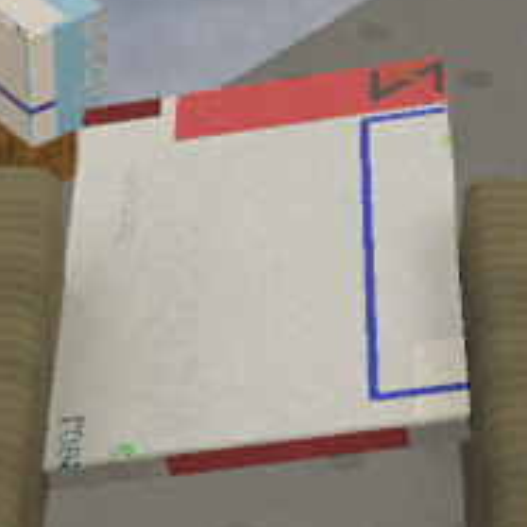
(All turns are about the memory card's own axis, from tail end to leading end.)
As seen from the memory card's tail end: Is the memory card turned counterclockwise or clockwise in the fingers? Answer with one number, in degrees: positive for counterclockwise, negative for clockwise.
12
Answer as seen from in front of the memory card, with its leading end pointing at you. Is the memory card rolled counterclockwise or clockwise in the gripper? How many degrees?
Clockwise, 12 deg
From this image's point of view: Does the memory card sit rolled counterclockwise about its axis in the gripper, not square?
Yes
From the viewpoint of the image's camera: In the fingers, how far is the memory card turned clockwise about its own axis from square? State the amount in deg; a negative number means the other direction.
-12
